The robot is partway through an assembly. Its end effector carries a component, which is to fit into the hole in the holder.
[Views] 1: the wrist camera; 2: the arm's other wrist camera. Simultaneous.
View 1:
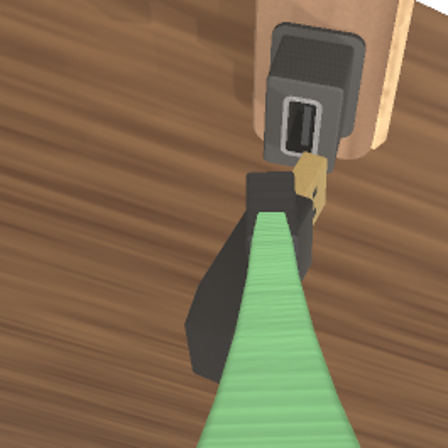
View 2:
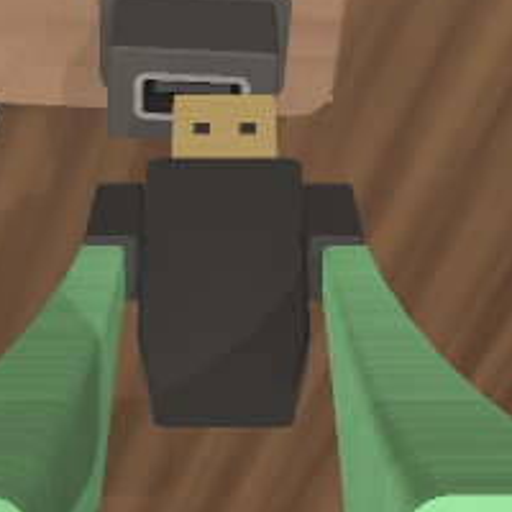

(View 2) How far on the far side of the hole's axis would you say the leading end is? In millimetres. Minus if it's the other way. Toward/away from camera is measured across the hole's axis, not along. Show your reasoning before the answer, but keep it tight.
View 2: leading end at (224, 106), hole at (191, 98)
View 1: leading end at (315, 177), hole at (300, 128)
Let g be the gap along the axis, d the offset away from view 2's camera, and s the offset to the right in view 2
s ≈ 4.1 mm
In view 2 it looks 0.8 mm out along the axis: 0.57 g + 0.82 d - 0.02 s = 0.8
In view 1 it looks 5.1 mm across the axis (right is positive): -0.98 d + 0.18 s = 5.1
Solving: g = 8.0 mm, d = -4.5 mm
Final answer: -4.5

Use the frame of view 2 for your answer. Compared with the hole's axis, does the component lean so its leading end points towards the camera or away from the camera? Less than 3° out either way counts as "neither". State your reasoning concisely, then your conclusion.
If it were straight, the component would be seen about 35° from end-on
It's seen about 46° from end-on
Its back end leans 46 - 35 = 11° away from the camera, so its leading end points towards the camera
Final answer: Towards

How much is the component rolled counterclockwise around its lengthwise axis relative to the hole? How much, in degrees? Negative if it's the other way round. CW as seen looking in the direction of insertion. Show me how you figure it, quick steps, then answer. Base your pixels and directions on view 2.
Across its leading end, its midline runs from (174, 106) to (274, 106)
Matched to the hole, that would run from (174, 104) to (274, 108)
So it's rolled about 3° counterclockwise
Final answer: 3

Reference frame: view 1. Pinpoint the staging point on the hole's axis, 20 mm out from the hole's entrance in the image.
(276, 206)

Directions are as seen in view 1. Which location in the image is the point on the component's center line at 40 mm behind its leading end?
(213, 353)

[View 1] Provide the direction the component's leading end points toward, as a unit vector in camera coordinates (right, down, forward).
[0.41, -0.66, 0.63]

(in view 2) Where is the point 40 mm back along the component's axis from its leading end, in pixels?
(223, 402)

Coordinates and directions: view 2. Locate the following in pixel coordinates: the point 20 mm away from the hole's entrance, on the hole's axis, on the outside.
(187, 198)

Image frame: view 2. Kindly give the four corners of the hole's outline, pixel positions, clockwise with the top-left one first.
(142, 79), (242, 83), (240, 117), (141, 112)

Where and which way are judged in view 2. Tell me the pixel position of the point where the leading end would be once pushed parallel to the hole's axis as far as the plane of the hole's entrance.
(224, 69)

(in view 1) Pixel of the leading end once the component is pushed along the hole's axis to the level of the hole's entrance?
(322, 148)

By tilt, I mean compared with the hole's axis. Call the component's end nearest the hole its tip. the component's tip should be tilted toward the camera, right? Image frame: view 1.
no

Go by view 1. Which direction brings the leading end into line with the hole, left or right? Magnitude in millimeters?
Left, 5.0 mm

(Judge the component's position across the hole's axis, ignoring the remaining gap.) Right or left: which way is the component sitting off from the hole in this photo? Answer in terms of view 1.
right
